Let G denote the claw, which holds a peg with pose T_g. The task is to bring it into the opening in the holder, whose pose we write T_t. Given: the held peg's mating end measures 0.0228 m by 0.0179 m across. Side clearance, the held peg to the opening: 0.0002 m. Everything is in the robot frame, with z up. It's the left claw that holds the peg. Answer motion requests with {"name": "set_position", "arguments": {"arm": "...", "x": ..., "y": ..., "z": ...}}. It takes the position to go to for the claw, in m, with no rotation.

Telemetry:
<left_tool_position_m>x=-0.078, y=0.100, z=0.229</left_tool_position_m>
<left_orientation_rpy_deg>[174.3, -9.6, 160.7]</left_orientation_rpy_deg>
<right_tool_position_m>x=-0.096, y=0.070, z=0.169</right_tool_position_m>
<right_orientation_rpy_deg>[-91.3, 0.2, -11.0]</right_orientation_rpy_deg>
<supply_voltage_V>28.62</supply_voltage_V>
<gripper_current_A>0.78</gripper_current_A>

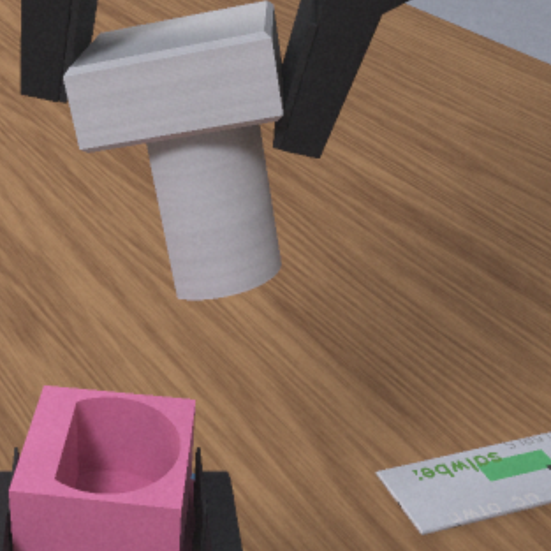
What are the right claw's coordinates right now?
x=-0.096, y=0.070, z=0.169

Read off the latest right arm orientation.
[-91.3, 0.2, -11.0]

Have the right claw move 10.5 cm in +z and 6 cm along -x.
{"name": "set_position", "arguments": {"arm": "right", "x": -0.156, "y": 0.070, "z": 0.274}}
